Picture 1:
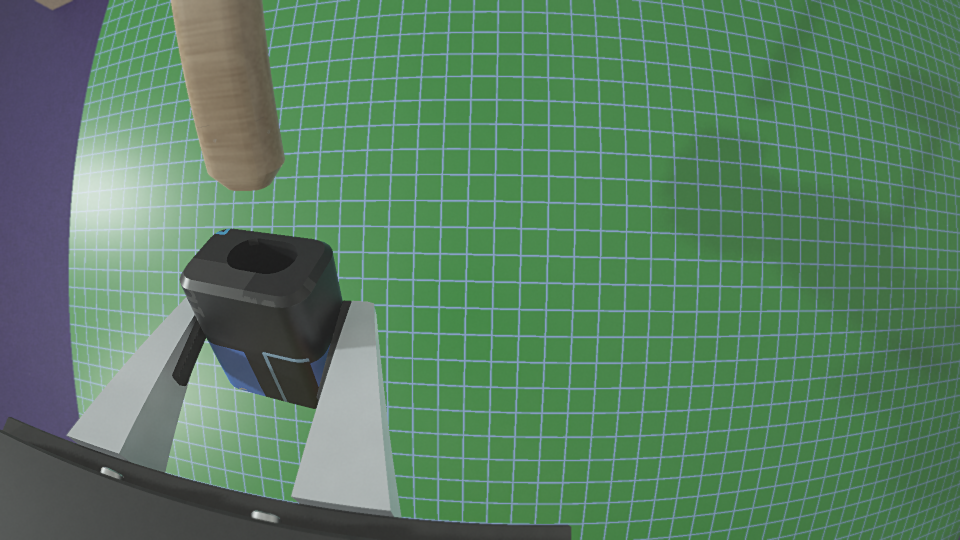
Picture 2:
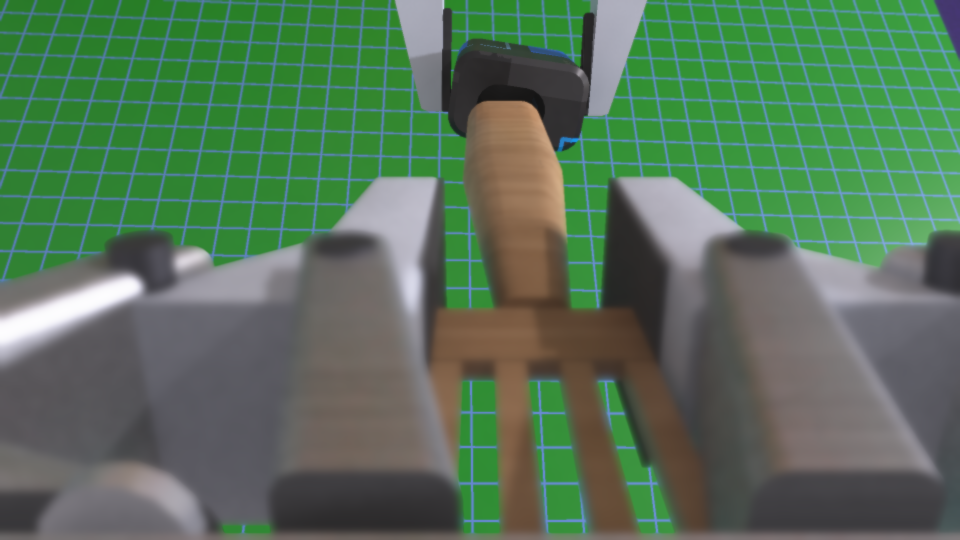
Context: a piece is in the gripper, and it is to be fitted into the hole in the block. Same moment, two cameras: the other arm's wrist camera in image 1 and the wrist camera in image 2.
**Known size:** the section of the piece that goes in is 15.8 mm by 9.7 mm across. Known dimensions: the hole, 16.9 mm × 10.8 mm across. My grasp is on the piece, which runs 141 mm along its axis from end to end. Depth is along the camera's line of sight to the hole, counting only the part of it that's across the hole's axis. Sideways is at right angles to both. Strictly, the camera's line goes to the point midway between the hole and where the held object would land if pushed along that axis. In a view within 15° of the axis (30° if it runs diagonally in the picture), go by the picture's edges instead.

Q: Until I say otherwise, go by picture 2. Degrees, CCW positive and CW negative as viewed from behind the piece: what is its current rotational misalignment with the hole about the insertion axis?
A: 9°
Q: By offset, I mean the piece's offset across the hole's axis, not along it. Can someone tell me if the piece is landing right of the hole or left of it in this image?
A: It's landing left of it.
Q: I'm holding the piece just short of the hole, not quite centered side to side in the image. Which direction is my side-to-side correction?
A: Rightward.
